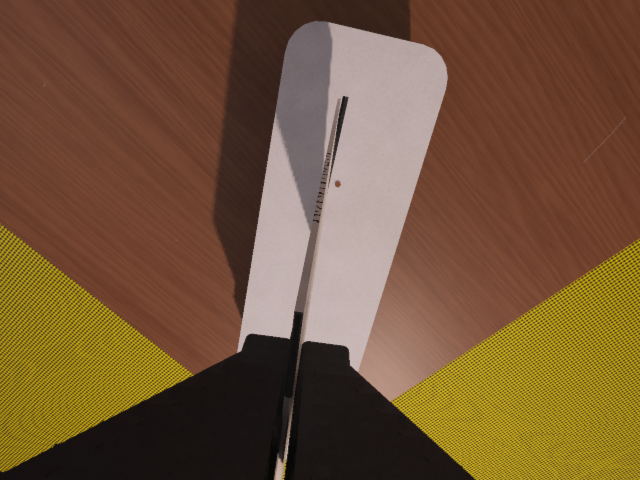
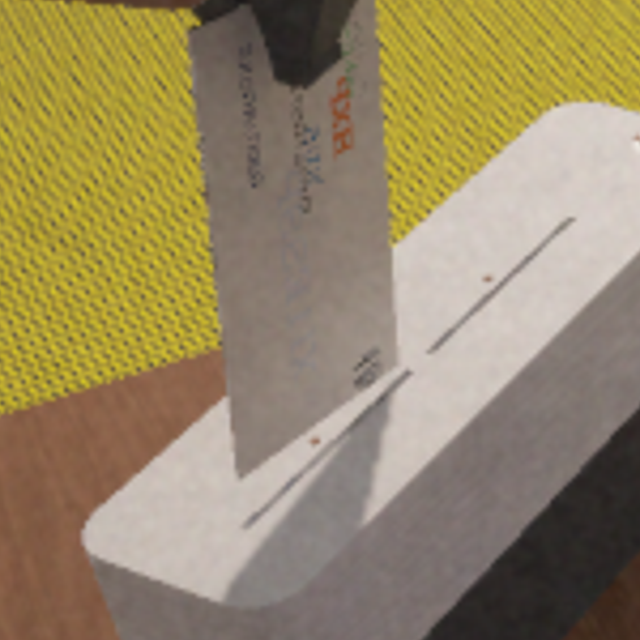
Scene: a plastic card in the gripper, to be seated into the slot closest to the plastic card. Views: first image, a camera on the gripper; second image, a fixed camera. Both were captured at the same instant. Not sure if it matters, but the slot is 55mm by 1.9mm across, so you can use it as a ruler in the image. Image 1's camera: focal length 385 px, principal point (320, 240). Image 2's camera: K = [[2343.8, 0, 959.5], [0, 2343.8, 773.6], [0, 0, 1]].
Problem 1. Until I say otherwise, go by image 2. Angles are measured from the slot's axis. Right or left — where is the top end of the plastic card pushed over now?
It is pushed over to the right.
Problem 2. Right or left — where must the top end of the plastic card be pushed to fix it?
It must be pushed to the left.
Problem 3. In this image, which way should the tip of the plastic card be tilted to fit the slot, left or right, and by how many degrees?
Right, 9 degrees
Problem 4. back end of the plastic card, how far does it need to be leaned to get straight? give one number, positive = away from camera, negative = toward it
-7°
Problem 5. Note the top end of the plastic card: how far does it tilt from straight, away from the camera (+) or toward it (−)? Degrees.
7°
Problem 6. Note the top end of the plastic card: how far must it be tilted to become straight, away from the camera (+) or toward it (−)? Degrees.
-7°
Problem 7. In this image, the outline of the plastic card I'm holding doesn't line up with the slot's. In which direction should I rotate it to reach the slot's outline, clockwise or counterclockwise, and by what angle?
Clockwise, 4°.
